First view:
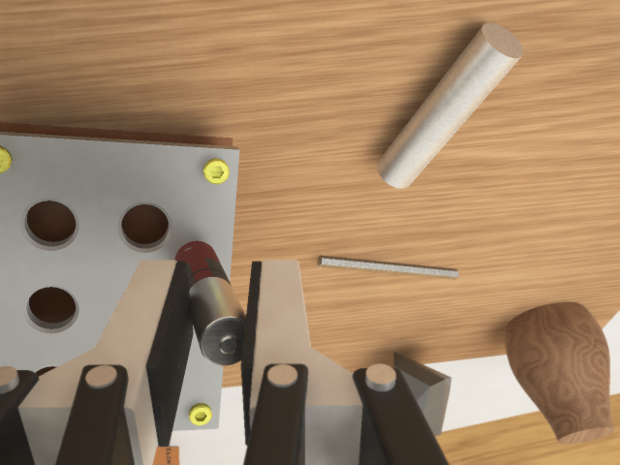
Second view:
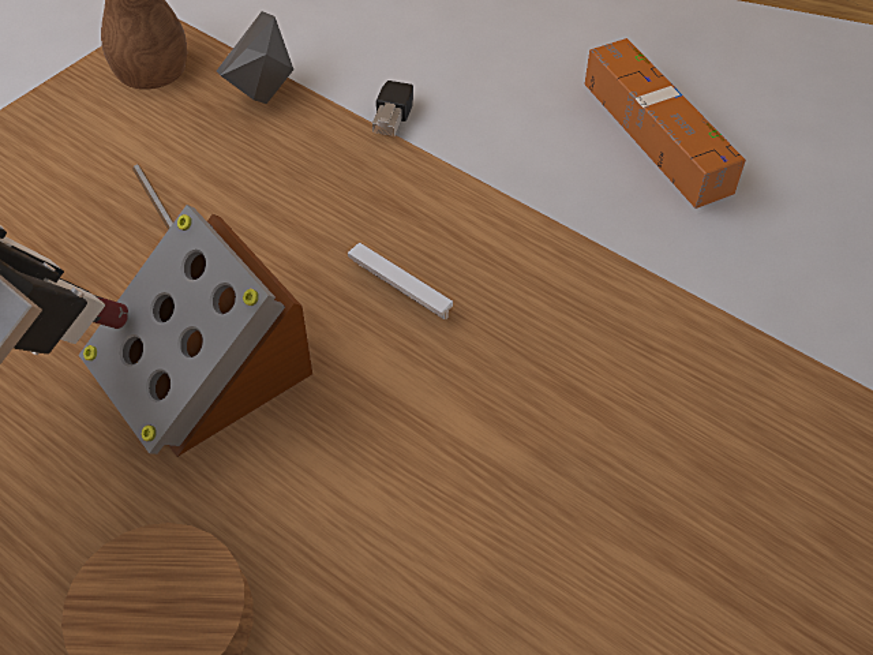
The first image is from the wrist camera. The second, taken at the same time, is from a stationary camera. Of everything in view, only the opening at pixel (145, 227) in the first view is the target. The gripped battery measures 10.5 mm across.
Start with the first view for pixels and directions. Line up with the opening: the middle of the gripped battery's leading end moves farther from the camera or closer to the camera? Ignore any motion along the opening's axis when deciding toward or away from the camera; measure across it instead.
closer

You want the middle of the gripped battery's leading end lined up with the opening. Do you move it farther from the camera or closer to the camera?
closer

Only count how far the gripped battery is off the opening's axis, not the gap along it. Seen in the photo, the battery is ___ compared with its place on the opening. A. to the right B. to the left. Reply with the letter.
A

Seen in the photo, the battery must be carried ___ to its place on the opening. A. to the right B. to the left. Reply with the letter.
B

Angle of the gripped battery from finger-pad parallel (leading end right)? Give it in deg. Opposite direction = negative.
-16

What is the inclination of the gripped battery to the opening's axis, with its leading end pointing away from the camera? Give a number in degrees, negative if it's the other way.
-1

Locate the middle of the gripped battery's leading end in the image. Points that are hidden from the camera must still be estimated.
[195, 260]

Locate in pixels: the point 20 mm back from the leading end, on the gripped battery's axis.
[208, 291]

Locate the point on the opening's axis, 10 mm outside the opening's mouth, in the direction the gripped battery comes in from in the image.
[145, 240]

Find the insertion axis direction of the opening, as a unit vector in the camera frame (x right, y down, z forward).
[-0.24, -0.31, 0.92]

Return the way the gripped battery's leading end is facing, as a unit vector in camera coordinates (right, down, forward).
[-0.29, -0.32, 0.90]

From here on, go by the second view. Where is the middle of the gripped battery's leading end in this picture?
[120, 316]

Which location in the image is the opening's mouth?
[131, 350]

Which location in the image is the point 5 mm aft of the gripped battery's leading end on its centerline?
[110, 313]

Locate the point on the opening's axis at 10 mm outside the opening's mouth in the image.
[112, 346]

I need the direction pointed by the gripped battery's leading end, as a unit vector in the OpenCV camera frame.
[0.51, 0.22, 0.83]

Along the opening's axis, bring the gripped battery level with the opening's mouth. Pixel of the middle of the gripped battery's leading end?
[126, 318]

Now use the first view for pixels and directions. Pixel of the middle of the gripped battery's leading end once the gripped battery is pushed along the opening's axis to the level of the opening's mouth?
[194, 255]
